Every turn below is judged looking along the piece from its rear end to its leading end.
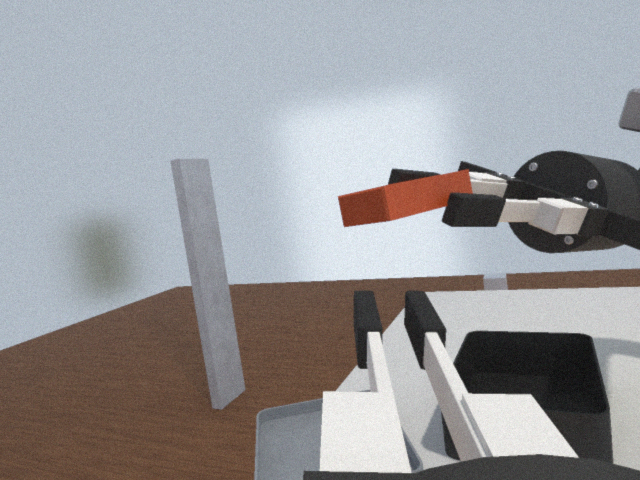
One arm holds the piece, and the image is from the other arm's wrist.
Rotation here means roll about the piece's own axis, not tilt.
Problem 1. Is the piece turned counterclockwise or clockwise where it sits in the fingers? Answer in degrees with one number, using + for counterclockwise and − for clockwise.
-26
